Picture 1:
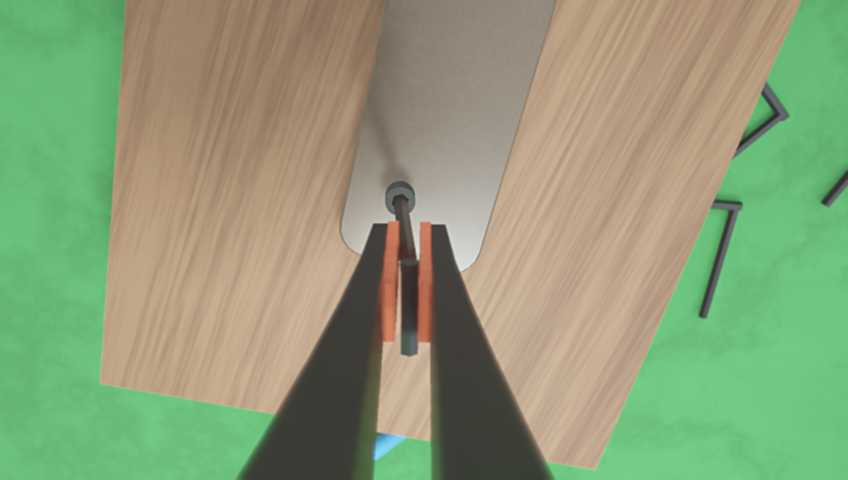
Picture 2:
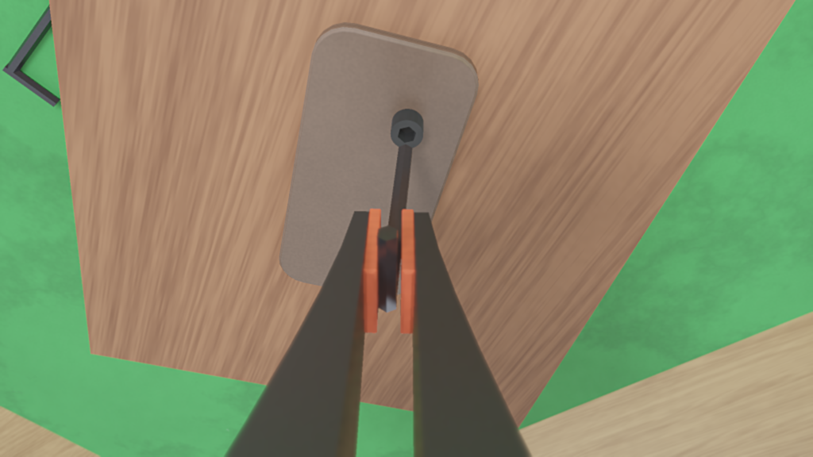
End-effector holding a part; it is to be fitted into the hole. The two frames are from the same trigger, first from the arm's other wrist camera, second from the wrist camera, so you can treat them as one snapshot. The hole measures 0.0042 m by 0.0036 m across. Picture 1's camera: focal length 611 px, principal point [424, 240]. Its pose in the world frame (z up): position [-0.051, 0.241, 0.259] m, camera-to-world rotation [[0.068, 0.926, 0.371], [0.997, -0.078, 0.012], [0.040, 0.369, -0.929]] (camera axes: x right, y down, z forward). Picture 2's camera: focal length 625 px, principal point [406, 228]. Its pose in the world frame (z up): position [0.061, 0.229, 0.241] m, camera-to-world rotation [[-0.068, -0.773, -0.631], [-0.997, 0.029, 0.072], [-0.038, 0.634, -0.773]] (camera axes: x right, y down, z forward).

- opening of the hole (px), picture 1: [400, 201]
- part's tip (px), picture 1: [400, 204]
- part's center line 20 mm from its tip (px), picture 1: [404, 232]
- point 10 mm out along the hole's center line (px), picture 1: [400, 216]
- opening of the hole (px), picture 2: [406, 134]
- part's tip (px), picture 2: [405, 150]
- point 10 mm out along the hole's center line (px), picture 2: [405, 160]
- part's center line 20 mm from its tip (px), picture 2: [397, 212]
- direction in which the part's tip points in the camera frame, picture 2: [0.07, -0.67, 0.73]
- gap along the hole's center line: 4.8 mm
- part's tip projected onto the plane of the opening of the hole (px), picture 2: [406, 138]
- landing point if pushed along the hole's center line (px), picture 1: [400, 198]
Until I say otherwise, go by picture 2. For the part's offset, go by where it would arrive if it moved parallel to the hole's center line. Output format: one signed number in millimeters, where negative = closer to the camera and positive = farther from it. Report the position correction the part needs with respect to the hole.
-0.9
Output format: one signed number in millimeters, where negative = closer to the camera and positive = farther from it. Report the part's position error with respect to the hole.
0.9
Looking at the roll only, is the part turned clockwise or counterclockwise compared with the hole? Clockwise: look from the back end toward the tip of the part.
counterclockwise
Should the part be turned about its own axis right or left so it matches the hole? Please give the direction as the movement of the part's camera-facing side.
right
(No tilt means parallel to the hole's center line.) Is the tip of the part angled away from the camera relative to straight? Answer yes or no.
no
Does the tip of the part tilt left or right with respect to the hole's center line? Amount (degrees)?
2 degrees right
